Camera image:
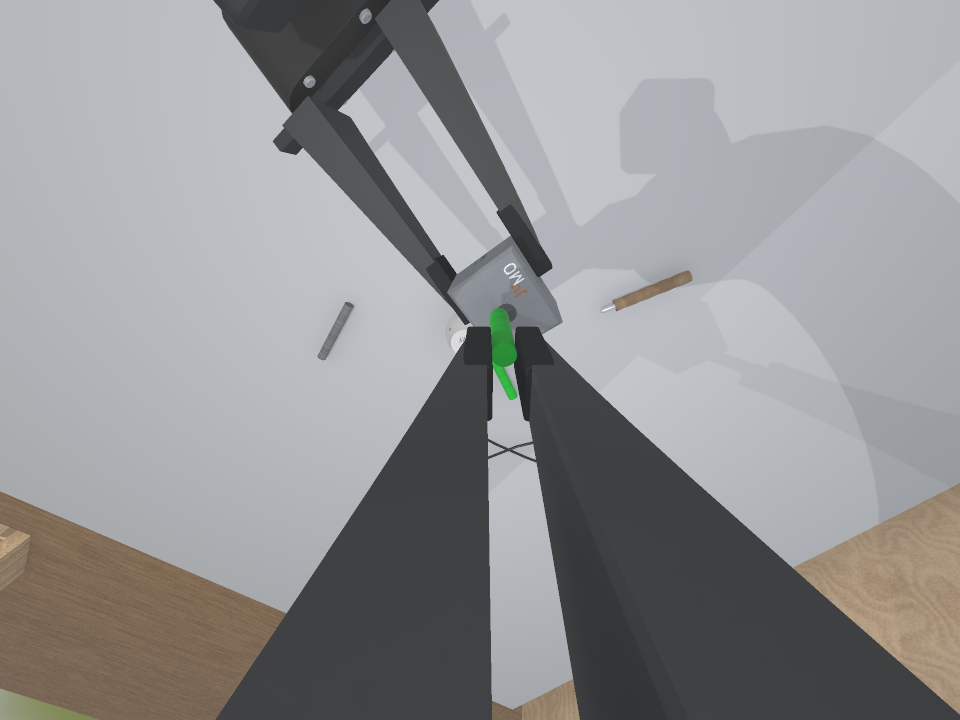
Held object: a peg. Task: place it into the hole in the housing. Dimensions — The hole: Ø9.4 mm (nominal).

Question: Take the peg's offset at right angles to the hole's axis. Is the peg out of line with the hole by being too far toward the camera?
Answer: No
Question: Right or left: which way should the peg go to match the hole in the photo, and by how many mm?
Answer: Right, 3.4 mm
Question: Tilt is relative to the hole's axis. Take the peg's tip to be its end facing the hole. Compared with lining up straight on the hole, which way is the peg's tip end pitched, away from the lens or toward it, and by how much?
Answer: Away from the lens, 6°
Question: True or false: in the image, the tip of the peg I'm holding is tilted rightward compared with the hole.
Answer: False
